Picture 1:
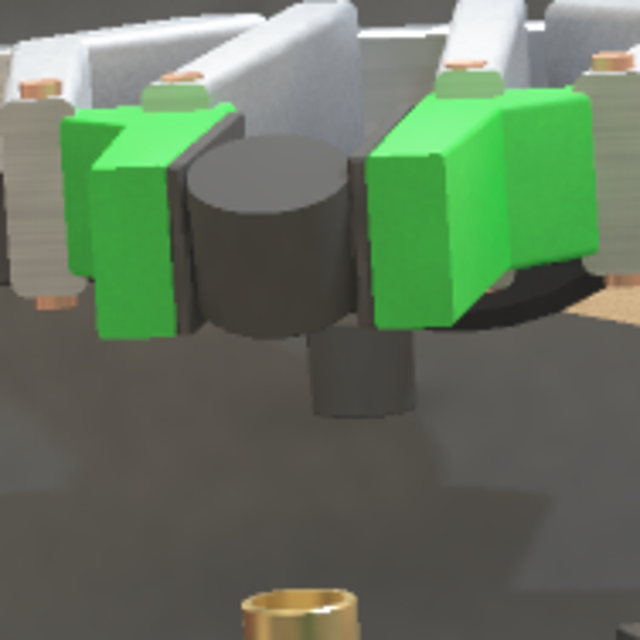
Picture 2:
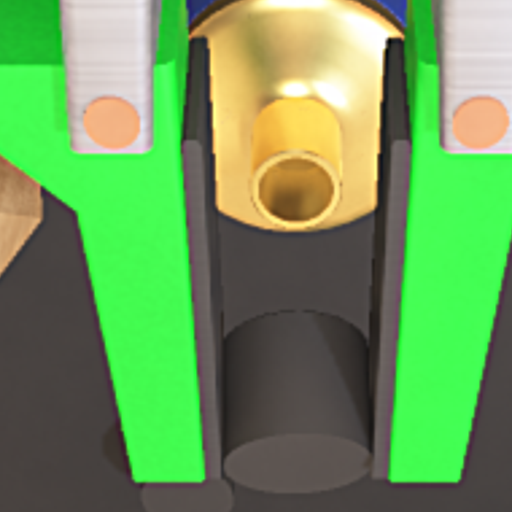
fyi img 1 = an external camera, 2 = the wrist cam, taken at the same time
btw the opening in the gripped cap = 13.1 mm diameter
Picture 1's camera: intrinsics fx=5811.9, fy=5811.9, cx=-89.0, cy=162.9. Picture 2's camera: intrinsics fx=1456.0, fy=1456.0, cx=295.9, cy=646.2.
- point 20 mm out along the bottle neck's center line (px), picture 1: (286, 397)
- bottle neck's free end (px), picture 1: (298, 599)
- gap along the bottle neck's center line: 29 mm

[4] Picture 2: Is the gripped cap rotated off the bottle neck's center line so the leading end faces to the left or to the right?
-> left

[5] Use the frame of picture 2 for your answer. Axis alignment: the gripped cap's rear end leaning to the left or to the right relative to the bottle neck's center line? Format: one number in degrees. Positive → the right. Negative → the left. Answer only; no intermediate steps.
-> 2.0
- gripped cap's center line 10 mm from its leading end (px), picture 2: (296, 430)
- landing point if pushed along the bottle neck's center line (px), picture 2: (294, 180)
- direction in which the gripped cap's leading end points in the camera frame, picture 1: [0.10, 0.88, 0.47]
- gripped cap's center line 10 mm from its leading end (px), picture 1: (272, 209)

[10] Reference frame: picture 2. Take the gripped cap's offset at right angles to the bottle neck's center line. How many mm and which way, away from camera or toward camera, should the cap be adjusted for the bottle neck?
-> 1 mm away from the camera.

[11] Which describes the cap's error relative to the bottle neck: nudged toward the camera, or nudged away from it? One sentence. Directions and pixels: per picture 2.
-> It's nudged toward the camera.
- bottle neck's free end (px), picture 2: (296, 190)
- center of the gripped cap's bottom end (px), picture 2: (293, 345)
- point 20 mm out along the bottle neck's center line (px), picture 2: (296, 299)
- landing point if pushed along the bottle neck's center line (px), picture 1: (298, 596)

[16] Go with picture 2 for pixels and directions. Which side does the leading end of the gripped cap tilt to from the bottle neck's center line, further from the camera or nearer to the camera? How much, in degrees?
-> nearer, 20.8 deg

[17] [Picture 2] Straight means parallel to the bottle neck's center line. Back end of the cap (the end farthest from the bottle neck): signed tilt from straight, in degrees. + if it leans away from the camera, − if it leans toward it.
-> 20.8°
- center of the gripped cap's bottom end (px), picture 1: (279, 299)

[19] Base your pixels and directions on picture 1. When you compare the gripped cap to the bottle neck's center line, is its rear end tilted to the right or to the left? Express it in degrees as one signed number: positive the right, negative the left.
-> -1.1
